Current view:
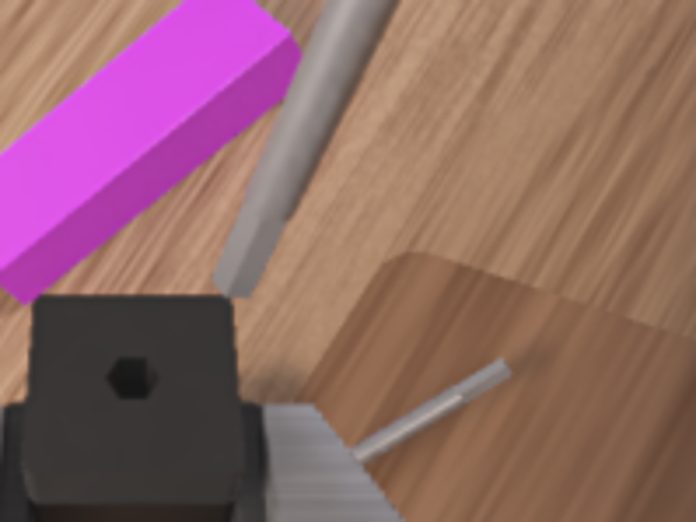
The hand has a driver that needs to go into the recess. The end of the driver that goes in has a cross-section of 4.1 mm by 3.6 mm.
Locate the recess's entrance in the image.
[132, 377]
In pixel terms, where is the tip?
[234, 282]
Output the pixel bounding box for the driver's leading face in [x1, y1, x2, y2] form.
[211, 265, 256, 300]
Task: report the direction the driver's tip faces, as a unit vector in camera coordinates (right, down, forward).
[-0.20, 0.60, 0.77]
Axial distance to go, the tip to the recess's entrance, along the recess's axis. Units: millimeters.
7.5 mm
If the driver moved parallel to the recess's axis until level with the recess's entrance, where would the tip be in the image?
[226, 331]
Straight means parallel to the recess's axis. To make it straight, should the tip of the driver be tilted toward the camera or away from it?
The tip should be tilted 4° away from the camera.
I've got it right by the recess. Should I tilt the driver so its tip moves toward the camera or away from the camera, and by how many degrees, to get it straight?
Tip away from the camera, 4°
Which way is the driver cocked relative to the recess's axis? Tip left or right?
Left
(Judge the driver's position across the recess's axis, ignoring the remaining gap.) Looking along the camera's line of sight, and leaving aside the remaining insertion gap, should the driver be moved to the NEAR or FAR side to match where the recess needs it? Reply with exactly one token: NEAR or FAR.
NEAR
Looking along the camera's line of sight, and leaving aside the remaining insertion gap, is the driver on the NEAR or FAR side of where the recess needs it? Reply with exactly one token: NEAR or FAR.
FAR
